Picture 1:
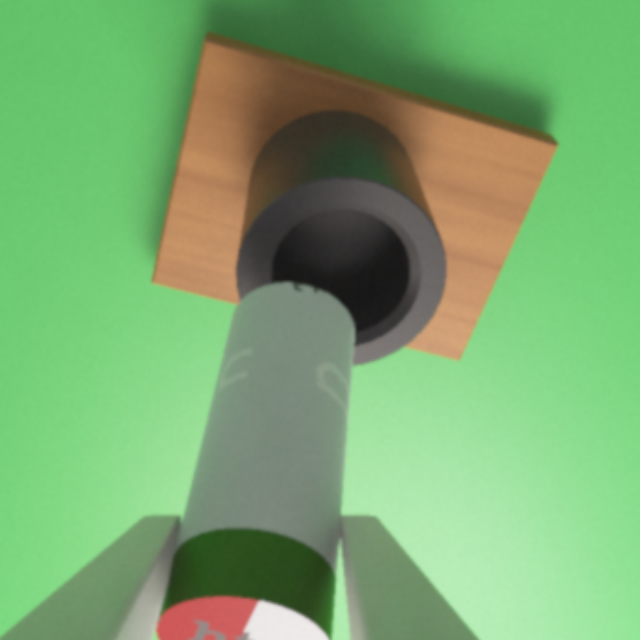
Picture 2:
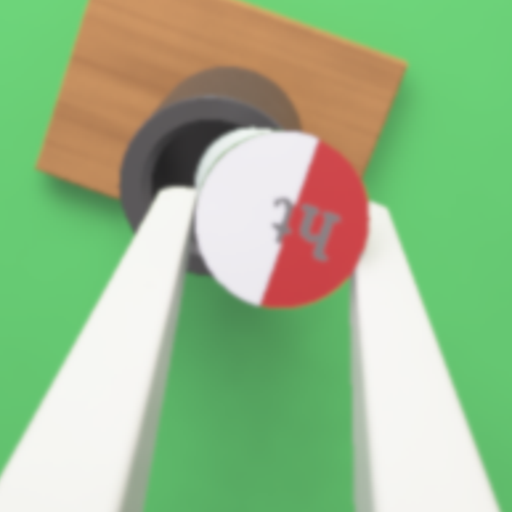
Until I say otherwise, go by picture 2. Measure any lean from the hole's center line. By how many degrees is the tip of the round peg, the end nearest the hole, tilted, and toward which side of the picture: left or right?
3° to the left
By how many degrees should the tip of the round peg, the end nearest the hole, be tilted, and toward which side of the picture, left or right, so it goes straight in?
3° to the right
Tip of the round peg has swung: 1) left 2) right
1
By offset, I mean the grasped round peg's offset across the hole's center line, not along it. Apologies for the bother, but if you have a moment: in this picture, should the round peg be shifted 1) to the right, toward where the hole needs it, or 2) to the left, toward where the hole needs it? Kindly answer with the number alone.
2
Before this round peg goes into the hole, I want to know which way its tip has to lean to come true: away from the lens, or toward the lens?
Toward the lens
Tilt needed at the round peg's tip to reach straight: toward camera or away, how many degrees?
Toward, 13°
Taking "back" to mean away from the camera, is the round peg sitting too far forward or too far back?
too far forward
